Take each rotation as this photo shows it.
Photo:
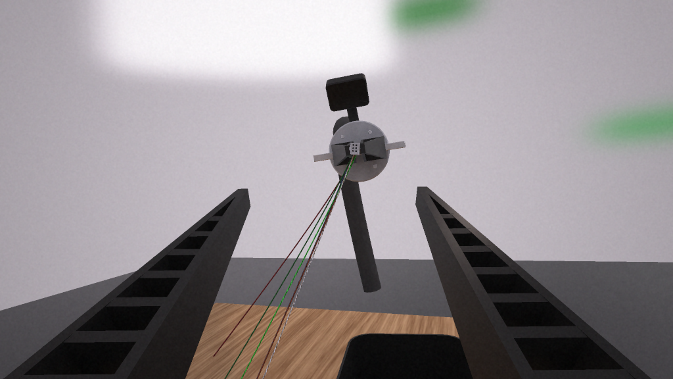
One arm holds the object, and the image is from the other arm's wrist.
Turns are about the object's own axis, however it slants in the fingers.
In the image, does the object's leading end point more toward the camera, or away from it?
toward
